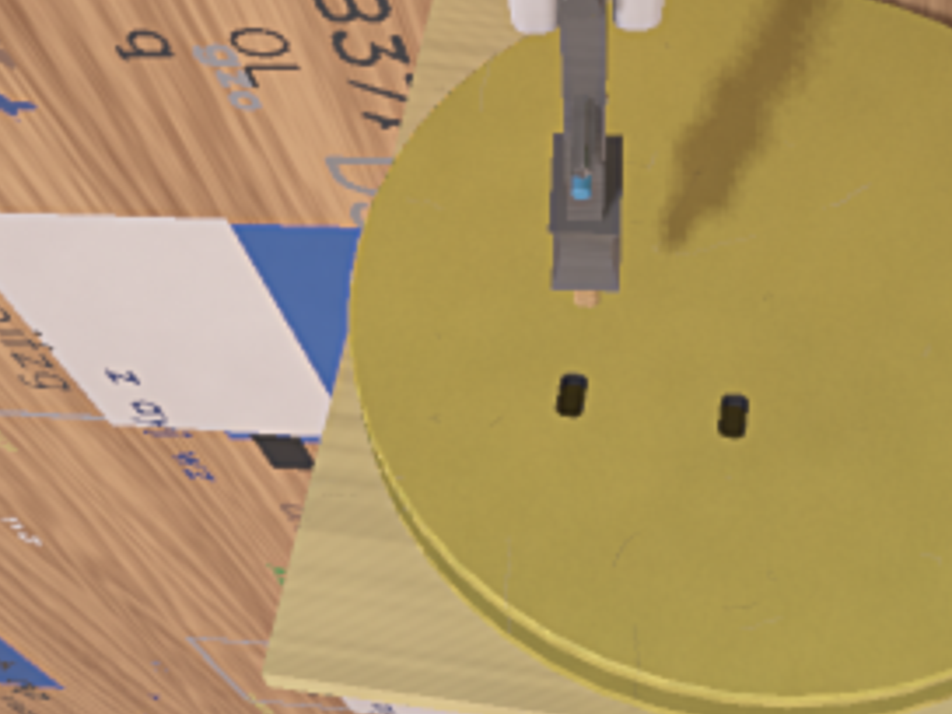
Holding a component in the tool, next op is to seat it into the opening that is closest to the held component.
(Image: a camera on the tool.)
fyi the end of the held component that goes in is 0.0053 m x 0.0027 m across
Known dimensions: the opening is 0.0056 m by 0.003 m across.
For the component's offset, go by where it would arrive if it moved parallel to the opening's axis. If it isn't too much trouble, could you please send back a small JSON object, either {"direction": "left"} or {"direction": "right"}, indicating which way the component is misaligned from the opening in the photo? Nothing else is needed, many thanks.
{"direction": "right"}

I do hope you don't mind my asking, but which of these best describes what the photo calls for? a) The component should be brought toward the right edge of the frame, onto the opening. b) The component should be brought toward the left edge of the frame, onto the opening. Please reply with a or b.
b

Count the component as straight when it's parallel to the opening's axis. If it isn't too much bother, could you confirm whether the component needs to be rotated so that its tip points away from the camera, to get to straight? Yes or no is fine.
No

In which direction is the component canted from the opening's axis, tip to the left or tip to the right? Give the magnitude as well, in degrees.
1° right

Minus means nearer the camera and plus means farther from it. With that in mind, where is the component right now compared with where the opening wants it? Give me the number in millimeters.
+0.9 mm

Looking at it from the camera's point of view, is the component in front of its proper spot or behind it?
behind

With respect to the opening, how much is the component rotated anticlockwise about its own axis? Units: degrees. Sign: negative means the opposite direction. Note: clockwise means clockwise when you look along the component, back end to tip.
6
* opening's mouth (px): (571, 395)
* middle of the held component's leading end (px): (587, 286)
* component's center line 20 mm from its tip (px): (586, 174)
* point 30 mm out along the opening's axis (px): (571, 249)
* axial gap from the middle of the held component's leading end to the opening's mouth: 21.9 mm
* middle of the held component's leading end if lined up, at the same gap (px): (571, 293)
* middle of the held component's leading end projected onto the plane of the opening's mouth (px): (586, 388)
